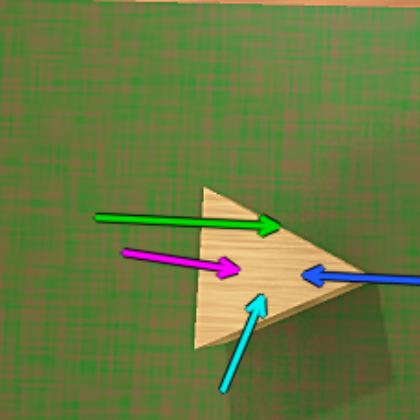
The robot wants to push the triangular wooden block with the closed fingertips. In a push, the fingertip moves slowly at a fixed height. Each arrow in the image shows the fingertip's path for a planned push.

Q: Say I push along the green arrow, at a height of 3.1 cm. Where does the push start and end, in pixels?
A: From [97, 217] to [276, 226]

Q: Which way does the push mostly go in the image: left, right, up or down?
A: right

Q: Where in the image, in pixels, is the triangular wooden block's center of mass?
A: [267, 272]

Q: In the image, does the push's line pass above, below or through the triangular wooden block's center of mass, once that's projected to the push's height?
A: Above it

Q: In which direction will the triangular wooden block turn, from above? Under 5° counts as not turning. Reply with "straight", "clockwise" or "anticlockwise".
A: clockwise
